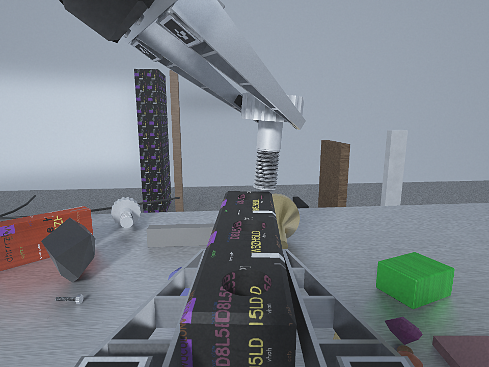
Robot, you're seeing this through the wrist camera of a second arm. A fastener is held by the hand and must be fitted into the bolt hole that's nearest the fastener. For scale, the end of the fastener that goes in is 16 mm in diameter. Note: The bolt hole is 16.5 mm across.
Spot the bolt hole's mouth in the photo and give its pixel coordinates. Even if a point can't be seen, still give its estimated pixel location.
[251, 196]

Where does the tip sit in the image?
[264, 187]

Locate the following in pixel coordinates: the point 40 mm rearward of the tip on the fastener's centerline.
[270, 126]

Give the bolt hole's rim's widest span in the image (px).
26 px

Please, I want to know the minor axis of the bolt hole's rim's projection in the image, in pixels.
7 px

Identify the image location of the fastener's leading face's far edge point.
[264, 185]

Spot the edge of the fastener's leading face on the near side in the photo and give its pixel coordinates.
[265, 190]

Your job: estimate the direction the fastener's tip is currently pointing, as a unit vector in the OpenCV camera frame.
[-0.07, 0.97, 0.22]

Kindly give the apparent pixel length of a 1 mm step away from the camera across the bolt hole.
0.4

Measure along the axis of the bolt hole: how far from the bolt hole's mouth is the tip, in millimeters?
3.7 mm

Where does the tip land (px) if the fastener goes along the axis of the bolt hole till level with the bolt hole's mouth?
[264, 193]

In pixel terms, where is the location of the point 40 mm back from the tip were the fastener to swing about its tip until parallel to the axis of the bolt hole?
[265, 126]

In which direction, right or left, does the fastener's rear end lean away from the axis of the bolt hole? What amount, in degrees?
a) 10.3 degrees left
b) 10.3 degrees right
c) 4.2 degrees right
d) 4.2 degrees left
c

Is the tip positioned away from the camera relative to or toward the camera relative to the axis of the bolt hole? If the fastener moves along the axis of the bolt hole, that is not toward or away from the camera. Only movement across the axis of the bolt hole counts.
Away

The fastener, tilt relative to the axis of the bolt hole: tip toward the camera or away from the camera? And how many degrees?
Toward, 0.9 degrees

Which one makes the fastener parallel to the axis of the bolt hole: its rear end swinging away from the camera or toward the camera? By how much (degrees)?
Toward, 0.9 degrees
